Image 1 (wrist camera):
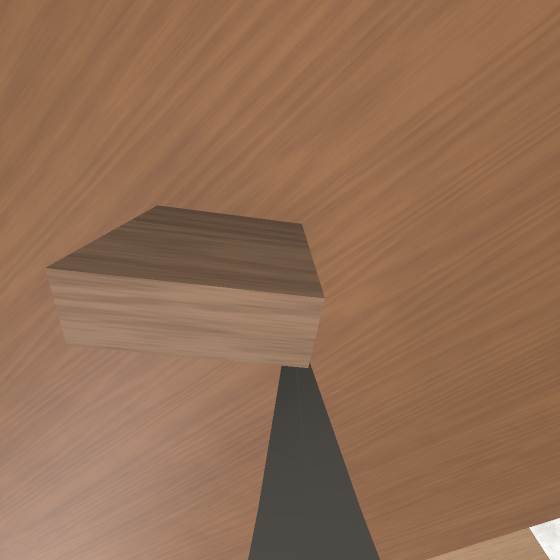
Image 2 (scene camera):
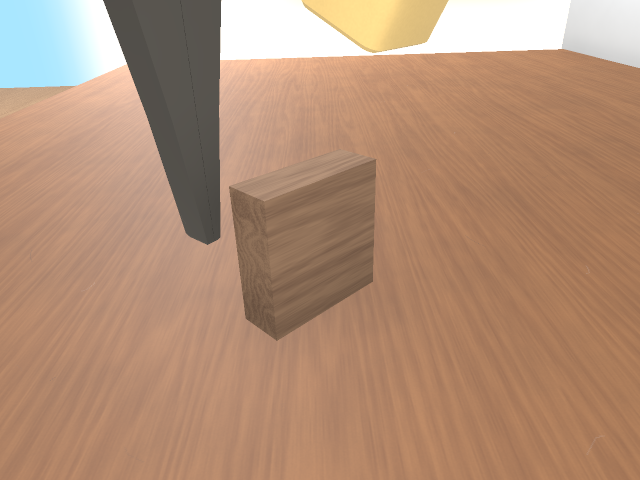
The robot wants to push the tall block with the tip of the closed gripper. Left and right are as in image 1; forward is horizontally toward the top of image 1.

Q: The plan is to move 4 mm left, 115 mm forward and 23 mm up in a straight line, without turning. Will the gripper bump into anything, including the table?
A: Yes
